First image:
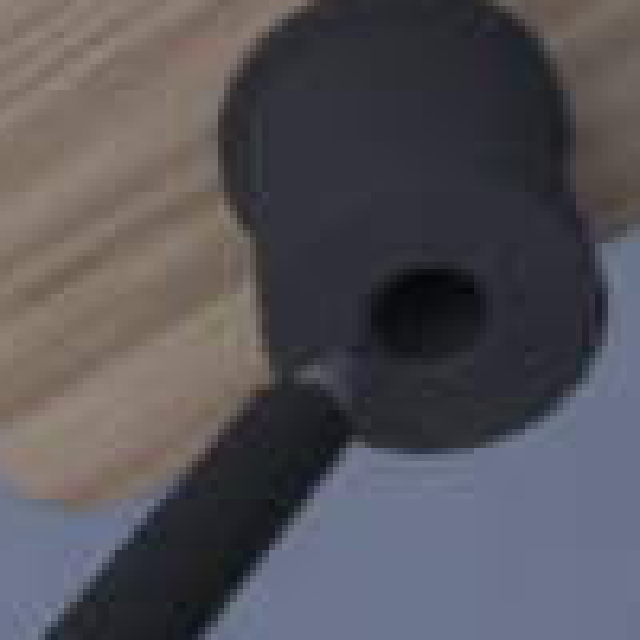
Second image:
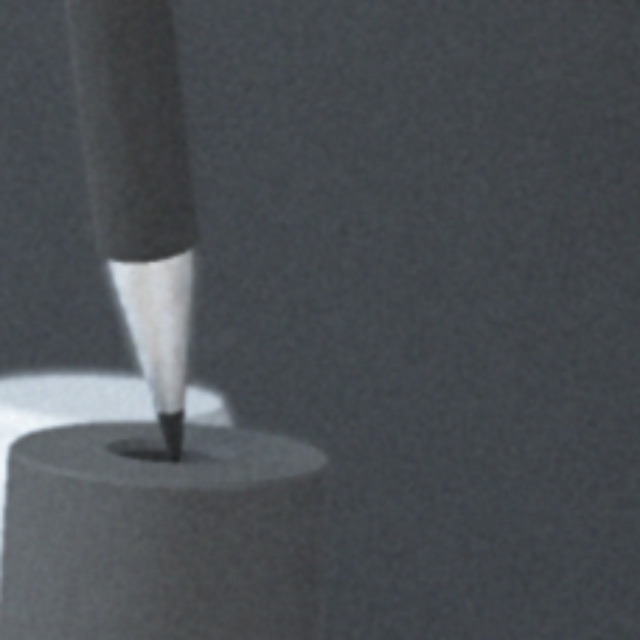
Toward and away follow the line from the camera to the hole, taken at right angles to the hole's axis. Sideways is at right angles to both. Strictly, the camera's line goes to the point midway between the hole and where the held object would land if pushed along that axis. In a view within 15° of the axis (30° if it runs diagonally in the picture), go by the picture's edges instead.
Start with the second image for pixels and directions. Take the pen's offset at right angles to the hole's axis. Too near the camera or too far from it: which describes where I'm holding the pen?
Too near the camera.
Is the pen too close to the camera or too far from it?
Too close
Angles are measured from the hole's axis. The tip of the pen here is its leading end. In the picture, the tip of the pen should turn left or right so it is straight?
left
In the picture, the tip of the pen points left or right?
right
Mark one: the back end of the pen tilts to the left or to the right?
left
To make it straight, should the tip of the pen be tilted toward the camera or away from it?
The tip should be tilted 16° toward the camera.
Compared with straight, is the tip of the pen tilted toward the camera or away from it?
The tip is tilted 16° away from the camera.
